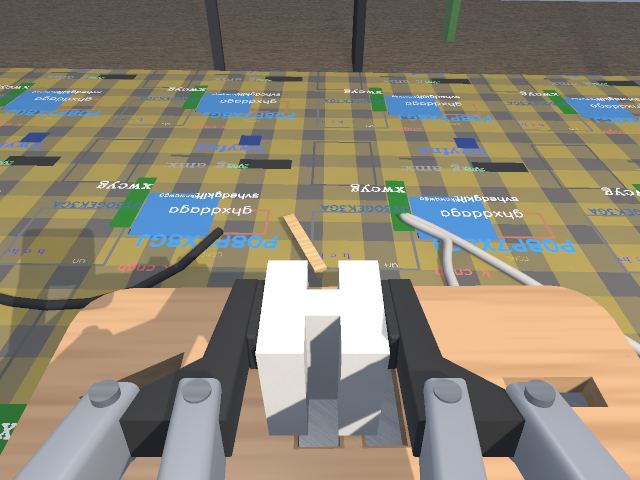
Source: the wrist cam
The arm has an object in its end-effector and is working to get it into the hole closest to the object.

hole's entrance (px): (349, 394)
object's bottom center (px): (323, 386)
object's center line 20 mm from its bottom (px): (323, 341)
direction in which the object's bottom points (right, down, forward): [0.00, 0.76, 0.65]
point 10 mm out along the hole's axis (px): (351, 372)
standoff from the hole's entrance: 3 mm
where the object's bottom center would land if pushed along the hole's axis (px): (323, 392)
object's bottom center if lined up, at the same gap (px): (350, 388)

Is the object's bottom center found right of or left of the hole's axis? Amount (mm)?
7 mm left

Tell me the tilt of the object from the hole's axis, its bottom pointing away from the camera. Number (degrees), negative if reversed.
2

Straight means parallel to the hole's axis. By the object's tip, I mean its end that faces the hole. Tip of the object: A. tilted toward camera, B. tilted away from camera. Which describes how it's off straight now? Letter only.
B
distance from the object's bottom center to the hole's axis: 7 mm
